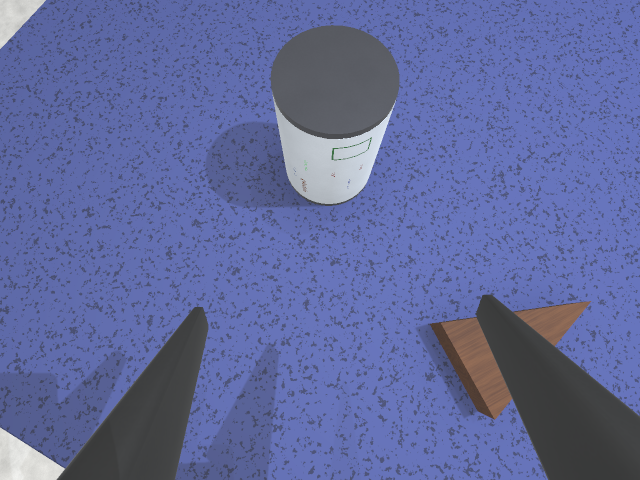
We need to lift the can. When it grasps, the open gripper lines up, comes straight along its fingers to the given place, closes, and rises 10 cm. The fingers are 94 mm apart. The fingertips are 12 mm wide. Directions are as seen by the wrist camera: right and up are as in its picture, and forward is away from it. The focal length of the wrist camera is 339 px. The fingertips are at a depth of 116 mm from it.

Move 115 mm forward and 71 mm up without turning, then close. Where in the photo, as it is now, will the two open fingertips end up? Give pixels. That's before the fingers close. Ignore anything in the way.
(262, 173) and (399, 169)

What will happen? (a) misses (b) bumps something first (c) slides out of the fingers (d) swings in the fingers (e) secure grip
c

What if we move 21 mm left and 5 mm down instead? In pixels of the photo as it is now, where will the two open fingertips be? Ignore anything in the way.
(142, 330) and (417, 318)

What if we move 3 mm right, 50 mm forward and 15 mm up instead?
(246, 261) and (437, 254)

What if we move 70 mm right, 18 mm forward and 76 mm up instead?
(399, 113) and (632, 106)
